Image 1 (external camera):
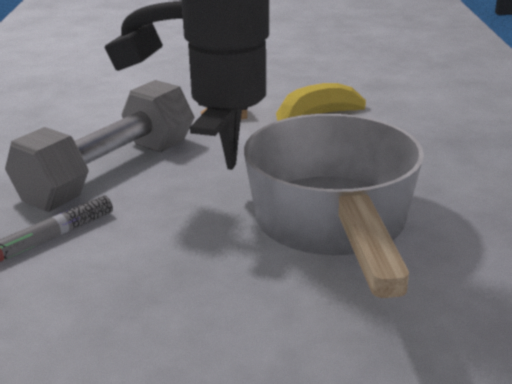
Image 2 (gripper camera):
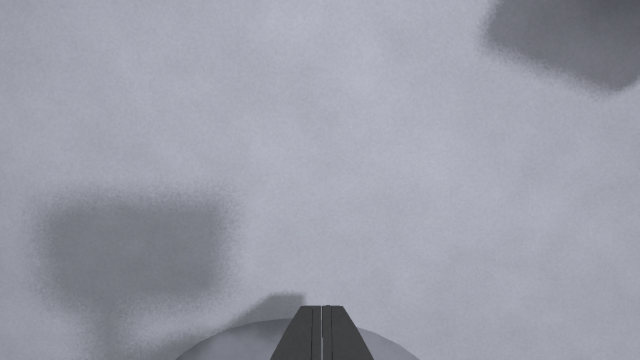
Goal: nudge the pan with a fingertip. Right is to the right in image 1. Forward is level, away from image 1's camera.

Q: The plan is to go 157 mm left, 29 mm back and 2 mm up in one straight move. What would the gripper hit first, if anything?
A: The dumbbell
